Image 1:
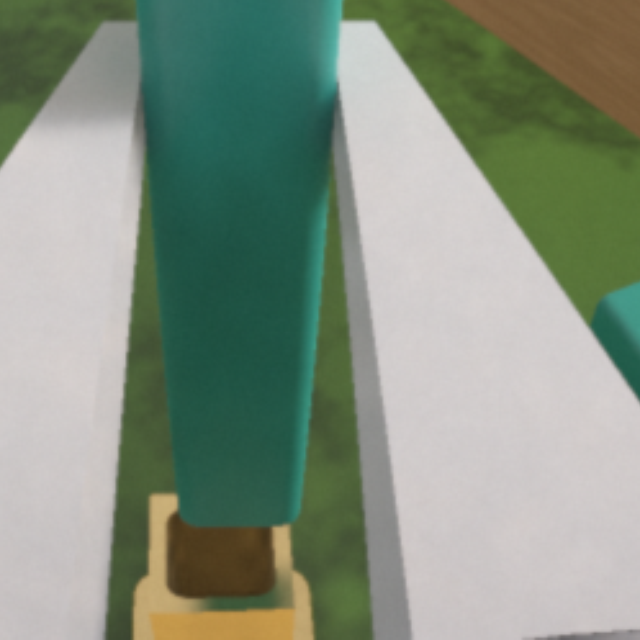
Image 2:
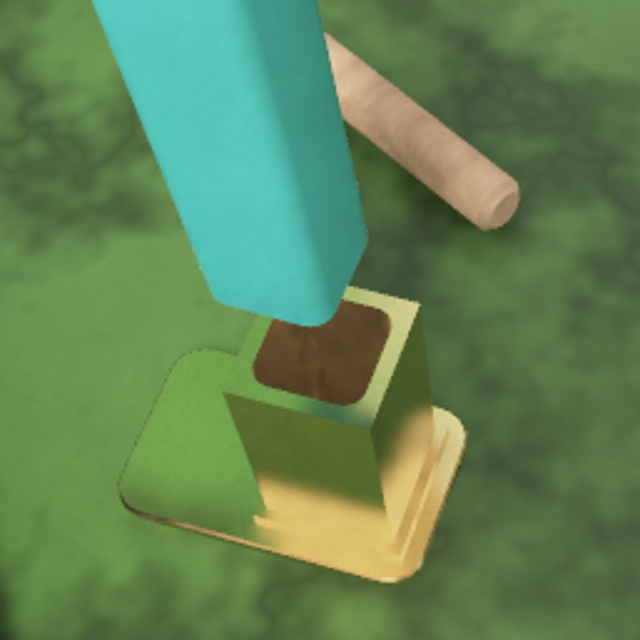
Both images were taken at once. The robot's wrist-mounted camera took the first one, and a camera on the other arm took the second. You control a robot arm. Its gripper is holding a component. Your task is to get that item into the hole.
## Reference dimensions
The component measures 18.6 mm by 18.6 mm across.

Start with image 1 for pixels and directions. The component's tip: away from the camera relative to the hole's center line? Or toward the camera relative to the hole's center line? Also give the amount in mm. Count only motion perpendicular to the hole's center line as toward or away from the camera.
0 mm
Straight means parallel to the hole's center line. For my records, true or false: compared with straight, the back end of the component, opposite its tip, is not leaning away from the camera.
True
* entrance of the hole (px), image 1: (220, 551)
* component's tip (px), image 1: (239, 476)
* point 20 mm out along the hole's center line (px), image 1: (216, 498)
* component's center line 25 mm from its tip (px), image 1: (239, 390)
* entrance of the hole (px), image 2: (322, 346)
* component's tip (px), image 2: (289, 261)
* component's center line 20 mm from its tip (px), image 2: (259, 163)
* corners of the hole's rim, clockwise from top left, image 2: (287, 285), (398, 313), (358, 410), (245, 380)
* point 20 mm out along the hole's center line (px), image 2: (303, 268)
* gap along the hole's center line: 26 mm
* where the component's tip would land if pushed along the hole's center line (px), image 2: (316, 366)
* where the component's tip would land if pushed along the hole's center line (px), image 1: (241, 549)
